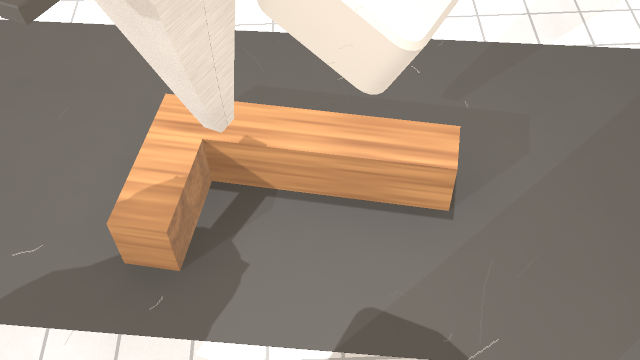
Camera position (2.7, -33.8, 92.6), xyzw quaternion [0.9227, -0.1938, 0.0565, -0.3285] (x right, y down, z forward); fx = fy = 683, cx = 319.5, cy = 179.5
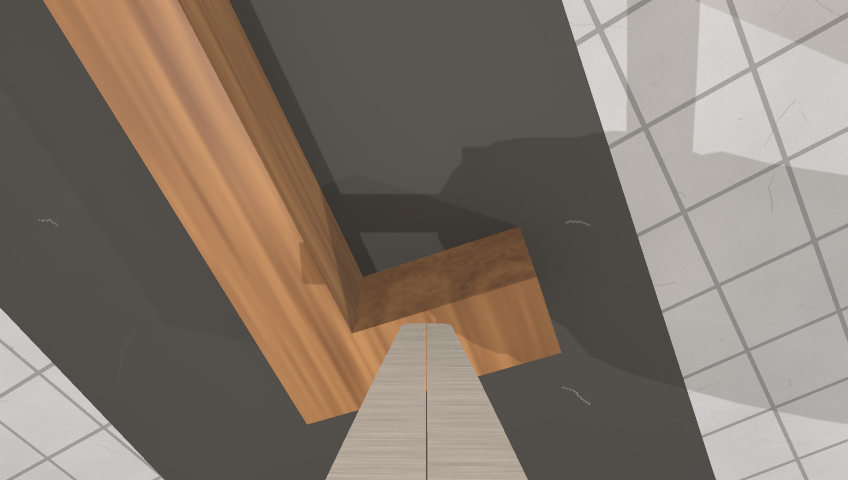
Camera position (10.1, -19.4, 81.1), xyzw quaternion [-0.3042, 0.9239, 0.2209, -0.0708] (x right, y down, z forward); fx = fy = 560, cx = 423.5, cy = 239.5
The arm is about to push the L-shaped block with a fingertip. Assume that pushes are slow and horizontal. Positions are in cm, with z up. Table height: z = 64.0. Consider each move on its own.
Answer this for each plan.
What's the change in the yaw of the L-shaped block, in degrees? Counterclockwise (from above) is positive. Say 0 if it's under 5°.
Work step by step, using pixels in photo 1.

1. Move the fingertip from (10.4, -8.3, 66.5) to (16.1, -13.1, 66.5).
Center of mass: (268, 164)
Path: (275, 103) to (410, 130)
Looking along the push, its line passes 3.5 cm left of the center of mass.
The fingertip meets that side 83° from head-on, so it slides along it, and the force ends up near the center of mass.
Answer: 0

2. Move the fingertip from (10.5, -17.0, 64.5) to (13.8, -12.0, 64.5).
Center of mass: (268, 164)
Path: (344, 247) to (361, 155)
Looking along the push, its line passes 4.6 cm right of the center of mass.
Pushing on the right turns it counterclockwise.
Answer: 25

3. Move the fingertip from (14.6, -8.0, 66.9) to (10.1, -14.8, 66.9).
Center of mass: (268, 164)
Path: (343, 72) to (316, 187)
Looking along the push, its line passes 3.0 cm left of the center of mass.
Pushing on the left turns it clockwise.
Answer: -32

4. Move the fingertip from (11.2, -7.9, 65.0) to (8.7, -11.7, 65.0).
Center of mass: (268, 164)
Path: (287, 114) to (270, 175)
Looking along the push, its line passes 0.1 cm left of the center of mass.
That leaves almost no lever to turn it.
Answer: 0

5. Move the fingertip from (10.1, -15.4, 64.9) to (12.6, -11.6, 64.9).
Center of mass: (268, 164)
Path: (322, 219) to (337, 152)
Looking along the push, its line passes 3.3 cm right of the center of mass.
Pushing on the right turns it counterclockwise.
Answer: 23

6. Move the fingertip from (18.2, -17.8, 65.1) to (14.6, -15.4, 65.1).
Center of mass: (268, 164)
Path: (490, 199) to (404, 188)
Looking along the push, its line passes 0.1 cm left of the center of mass.
That leaves almost no lever to turn it.
Answer: 0

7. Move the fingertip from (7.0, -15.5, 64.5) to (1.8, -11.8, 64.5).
Center of mass: (268, 164)
Path: (266, 248) to (144, 226)
Looking along the push, its line passes 4.3 cm left of the center of mass.
Pushing on the left turns it clockwise.
Answer: -20

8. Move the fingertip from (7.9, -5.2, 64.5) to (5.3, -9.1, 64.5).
Center of mass: (268, 164)
Path: (218, 106) to (195, 167)
Looking along the push, its line passes 4.2 cm right of the center of mass.
Pushing on the right turns it counterclockwise.
Answer: 19
